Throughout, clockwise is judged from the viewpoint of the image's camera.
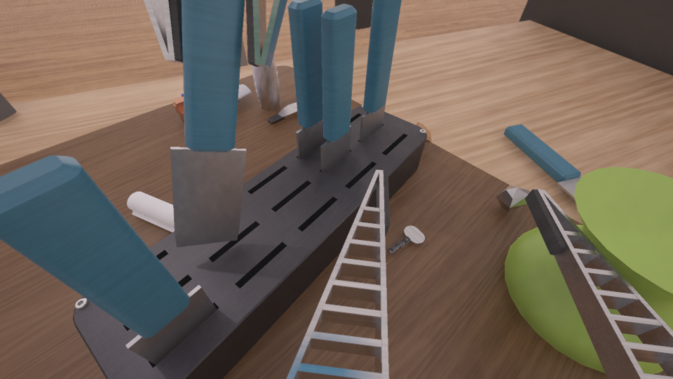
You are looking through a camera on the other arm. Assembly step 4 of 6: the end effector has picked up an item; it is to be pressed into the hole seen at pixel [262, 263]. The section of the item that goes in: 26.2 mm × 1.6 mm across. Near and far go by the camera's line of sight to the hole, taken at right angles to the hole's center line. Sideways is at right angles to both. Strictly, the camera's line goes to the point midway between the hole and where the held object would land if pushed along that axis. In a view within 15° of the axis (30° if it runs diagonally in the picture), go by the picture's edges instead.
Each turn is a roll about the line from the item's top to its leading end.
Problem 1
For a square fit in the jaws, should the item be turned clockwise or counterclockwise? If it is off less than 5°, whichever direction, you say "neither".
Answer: Clockwise
